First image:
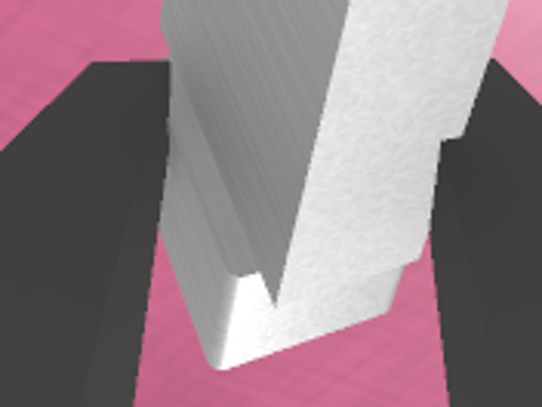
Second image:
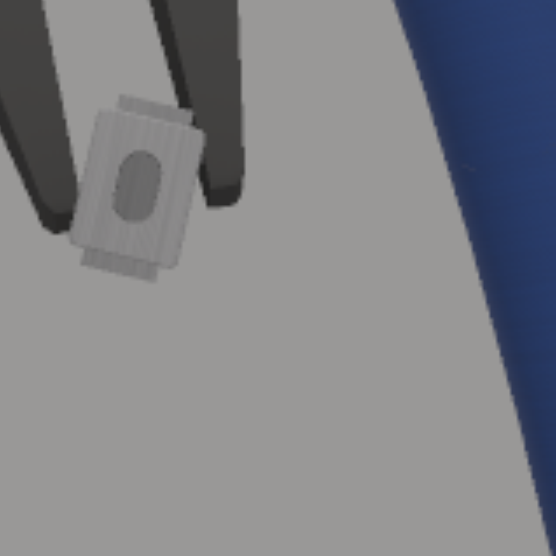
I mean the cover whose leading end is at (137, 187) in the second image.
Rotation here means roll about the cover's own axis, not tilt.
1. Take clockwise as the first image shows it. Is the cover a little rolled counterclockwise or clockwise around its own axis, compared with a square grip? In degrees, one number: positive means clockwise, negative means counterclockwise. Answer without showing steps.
-22
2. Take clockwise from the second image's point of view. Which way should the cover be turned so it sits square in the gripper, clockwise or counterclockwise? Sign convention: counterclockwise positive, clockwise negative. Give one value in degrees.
22
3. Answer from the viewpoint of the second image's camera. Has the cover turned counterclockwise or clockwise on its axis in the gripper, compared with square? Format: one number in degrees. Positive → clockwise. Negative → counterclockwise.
22
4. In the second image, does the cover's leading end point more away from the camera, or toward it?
Toward
